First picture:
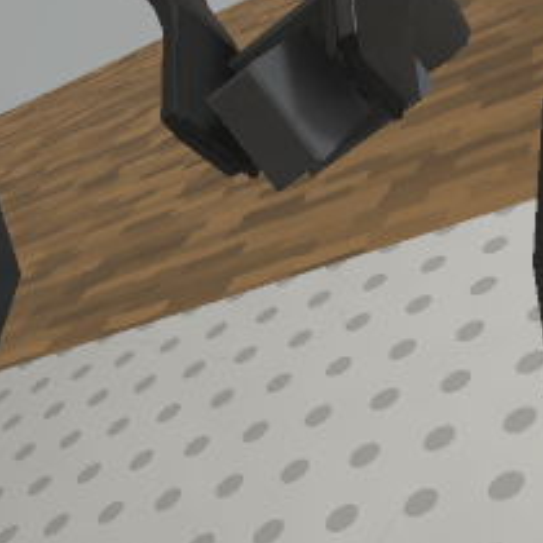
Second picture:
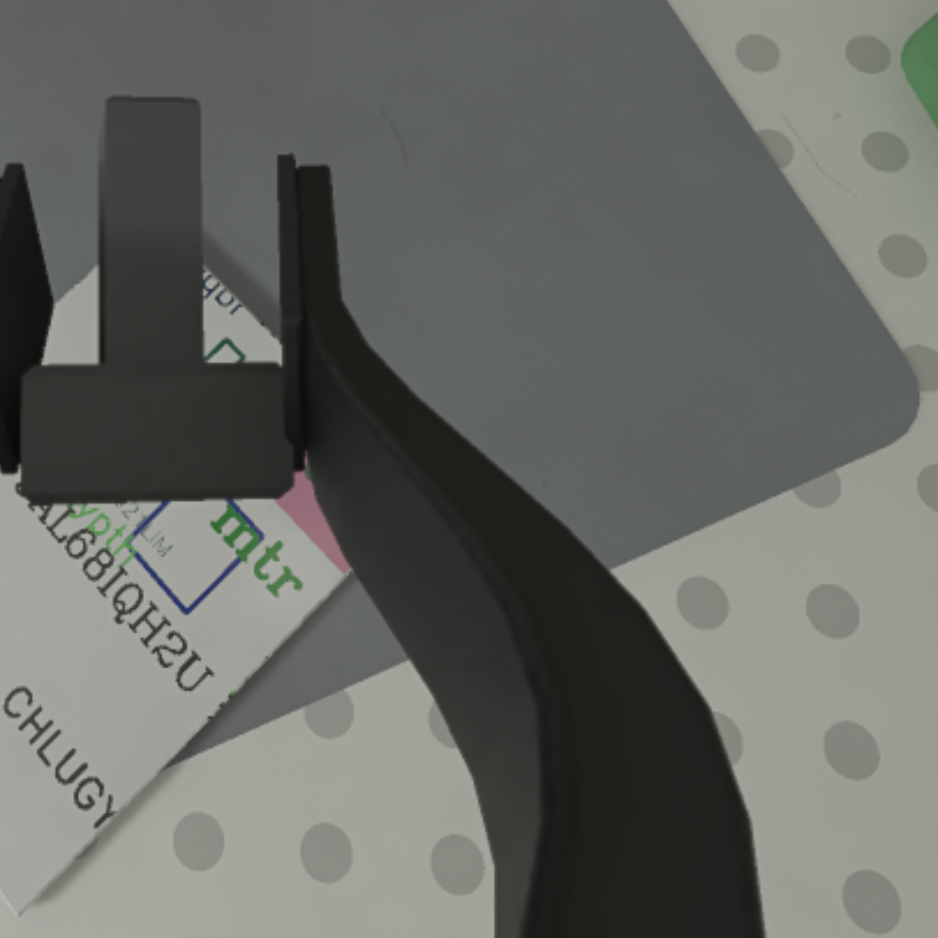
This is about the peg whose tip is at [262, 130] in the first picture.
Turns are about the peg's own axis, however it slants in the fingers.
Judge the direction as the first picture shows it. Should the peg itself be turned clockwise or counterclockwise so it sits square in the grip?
Clockwise
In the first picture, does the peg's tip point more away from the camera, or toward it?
Toward
